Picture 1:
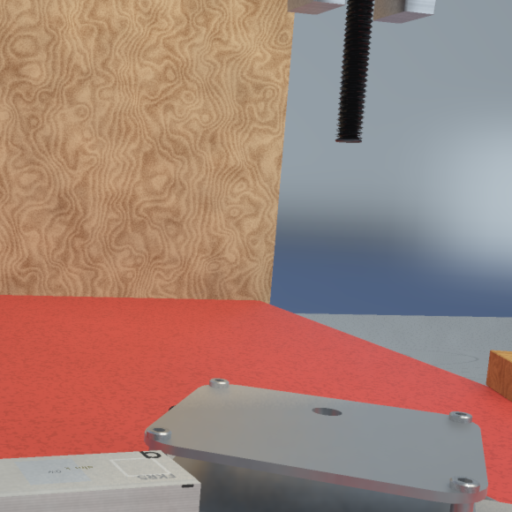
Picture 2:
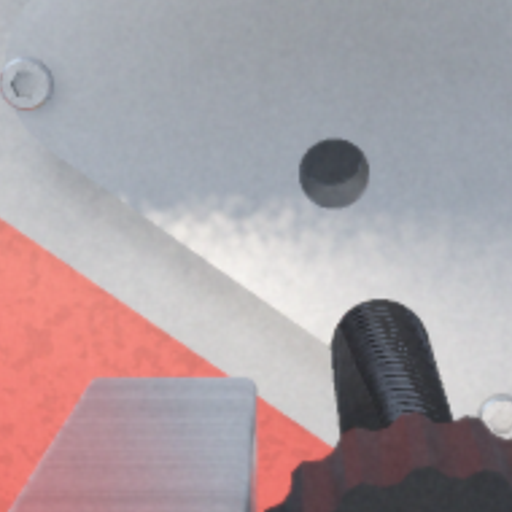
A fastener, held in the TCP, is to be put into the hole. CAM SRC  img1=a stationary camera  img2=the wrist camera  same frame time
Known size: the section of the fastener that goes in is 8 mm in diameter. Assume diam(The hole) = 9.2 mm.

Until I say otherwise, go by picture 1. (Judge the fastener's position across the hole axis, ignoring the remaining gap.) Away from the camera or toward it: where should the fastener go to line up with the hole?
Away from it
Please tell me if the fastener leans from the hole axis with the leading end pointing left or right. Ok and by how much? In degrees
Right, 1°
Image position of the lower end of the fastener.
(348,142)
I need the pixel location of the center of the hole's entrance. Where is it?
(326,411)
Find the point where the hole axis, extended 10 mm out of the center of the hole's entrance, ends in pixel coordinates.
(329,380)
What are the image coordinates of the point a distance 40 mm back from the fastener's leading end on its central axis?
(360,1)
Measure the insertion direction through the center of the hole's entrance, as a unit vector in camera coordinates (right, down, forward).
[-0.05, 0.99, 0.15]
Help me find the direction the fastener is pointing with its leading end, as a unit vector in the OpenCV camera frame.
[-0.05, 0.99, 0.14]
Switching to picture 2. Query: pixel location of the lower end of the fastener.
(379,344)
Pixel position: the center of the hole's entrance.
(334,173)
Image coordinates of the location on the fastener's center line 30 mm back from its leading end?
(406,478)
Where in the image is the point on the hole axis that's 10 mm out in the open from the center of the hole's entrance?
(336,187)
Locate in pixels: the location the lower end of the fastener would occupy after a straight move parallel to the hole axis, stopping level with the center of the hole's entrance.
(345,174)
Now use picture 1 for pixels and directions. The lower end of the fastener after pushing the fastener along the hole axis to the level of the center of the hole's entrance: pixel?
(322,411)
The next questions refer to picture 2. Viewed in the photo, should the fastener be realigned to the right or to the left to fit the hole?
Left
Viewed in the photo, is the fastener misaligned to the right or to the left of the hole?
Right
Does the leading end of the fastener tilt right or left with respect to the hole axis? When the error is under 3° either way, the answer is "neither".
neither
